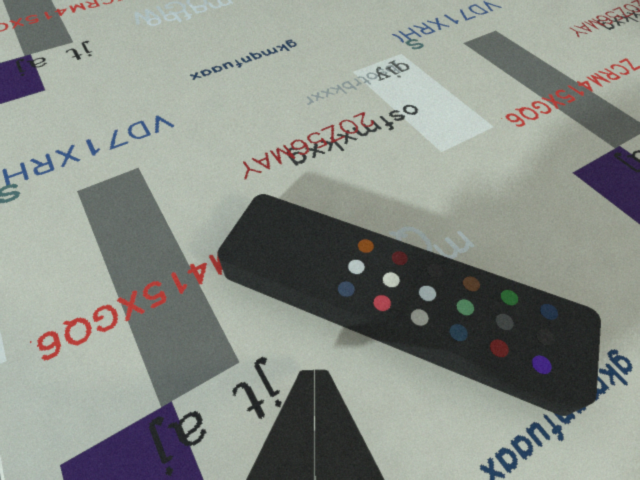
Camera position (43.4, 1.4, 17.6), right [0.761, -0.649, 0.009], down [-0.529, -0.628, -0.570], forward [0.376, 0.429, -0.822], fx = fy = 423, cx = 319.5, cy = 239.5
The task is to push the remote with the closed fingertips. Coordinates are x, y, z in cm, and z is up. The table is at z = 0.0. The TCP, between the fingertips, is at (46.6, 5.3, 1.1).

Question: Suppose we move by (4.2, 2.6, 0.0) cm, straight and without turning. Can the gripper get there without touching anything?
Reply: No

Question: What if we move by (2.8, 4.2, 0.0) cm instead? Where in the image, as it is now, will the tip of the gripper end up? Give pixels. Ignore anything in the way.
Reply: (300, 264)

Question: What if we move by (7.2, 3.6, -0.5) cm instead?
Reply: (379, 228)
